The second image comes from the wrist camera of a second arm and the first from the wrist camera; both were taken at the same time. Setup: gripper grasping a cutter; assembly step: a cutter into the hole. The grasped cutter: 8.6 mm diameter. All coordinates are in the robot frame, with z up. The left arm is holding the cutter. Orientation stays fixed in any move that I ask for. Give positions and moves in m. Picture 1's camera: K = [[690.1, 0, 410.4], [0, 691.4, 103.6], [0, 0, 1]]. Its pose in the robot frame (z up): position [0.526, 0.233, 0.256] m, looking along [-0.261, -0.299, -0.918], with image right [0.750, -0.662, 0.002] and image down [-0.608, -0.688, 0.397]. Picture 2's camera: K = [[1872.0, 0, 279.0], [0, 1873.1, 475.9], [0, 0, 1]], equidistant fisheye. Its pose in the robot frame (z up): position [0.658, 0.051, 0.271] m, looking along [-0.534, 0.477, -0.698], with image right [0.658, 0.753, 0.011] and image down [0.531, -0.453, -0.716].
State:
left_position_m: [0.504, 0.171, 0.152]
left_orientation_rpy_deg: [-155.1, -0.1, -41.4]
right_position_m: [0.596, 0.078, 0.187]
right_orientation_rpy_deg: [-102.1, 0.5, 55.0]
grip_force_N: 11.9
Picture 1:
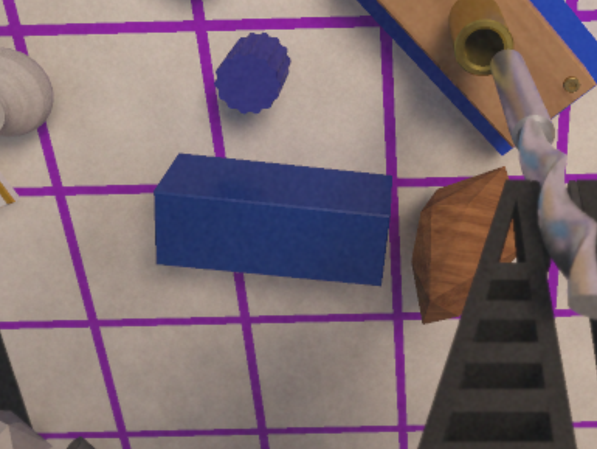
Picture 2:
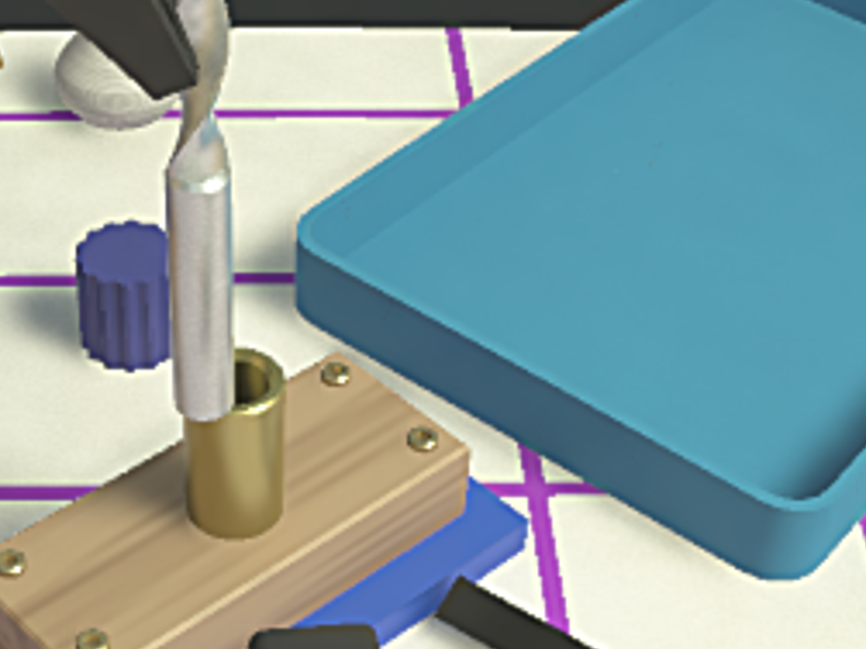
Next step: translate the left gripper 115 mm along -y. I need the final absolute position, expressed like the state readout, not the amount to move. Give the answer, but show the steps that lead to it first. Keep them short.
Now at [0.504, 0.171, 0.152]
Move by [0.000, -0.115, 0.000]
x: 0.504 + 0.000 = 0.504
y: 0.171 - 0.115 = 0.056
z: 0.152 + 0.000 = 0.152
Answer: [0.504, 0.056, 0.152]

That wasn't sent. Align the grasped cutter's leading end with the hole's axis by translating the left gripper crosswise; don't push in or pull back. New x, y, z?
[0.502, 0.178, 0.152]
